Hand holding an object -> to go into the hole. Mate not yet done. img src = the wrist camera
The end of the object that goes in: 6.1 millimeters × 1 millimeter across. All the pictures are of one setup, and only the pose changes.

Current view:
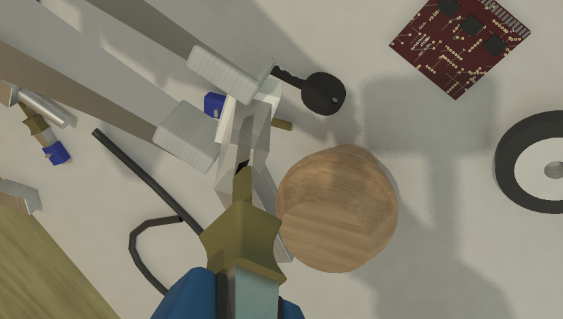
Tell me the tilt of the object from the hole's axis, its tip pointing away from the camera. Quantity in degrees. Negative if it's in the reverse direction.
1

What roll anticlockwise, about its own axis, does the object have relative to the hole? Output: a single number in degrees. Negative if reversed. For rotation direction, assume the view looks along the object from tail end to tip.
-21

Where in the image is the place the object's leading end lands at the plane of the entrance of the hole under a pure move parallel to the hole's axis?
(240,171)

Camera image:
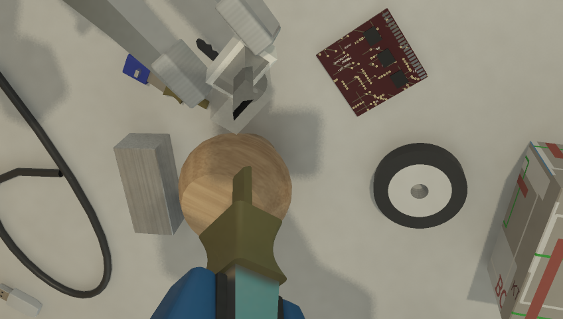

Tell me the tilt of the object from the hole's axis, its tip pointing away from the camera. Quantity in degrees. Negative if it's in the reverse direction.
0

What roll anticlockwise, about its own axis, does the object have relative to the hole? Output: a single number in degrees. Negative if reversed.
0

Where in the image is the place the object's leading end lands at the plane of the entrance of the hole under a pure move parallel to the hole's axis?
(240,108)

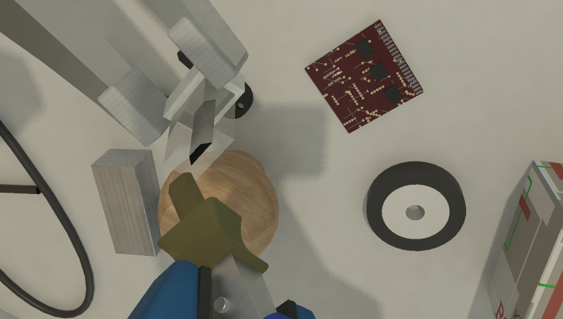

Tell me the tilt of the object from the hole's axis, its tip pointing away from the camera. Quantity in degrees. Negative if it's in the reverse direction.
7

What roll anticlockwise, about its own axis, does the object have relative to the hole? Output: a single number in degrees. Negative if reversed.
-18

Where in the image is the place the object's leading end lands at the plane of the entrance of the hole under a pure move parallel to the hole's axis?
(179,162)

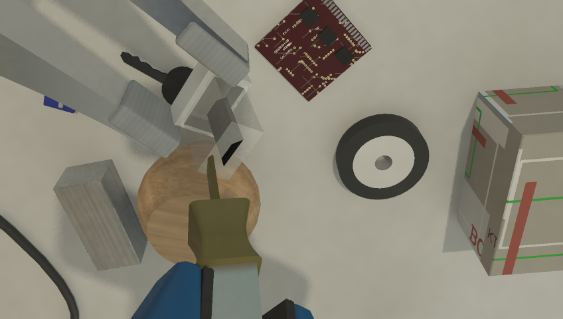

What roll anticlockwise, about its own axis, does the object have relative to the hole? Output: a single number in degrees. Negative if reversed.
27

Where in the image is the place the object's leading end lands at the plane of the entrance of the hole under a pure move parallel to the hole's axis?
(206,154)

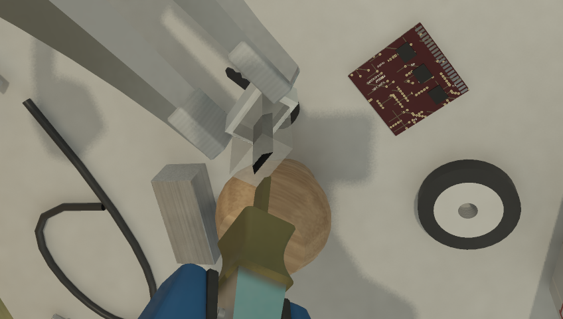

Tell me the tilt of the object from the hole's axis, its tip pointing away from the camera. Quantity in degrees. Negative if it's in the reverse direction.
3

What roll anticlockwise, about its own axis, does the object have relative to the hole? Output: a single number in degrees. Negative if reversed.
3

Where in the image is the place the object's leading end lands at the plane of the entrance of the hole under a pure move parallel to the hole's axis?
(262,156)

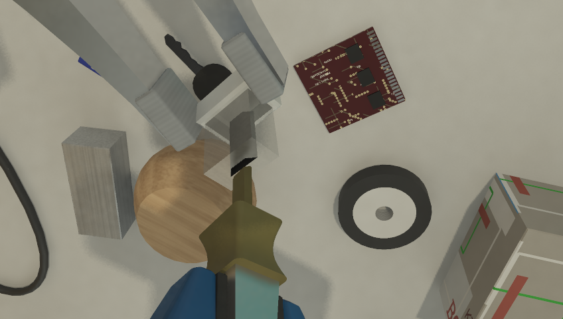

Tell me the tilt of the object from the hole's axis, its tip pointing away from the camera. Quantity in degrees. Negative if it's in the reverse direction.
3

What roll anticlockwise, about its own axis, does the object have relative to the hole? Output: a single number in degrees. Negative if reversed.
8

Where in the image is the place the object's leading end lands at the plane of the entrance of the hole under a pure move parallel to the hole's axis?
(240,165)
